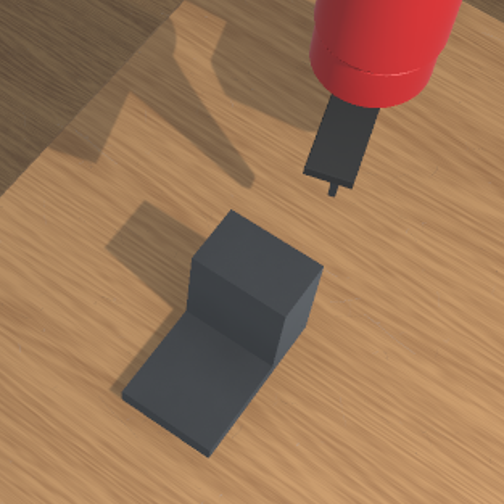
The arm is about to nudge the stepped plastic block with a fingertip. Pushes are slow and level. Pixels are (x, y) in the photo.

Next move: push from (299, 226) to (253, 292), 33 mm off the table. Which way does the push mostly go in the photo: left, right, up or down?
down

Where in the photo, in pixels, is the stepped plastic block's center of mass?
(239, 312)

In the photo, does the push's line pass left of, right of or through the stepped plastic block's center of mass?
Through it

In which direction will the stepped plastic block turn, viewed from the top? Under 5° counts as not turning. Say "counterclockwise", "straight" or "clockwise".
straight
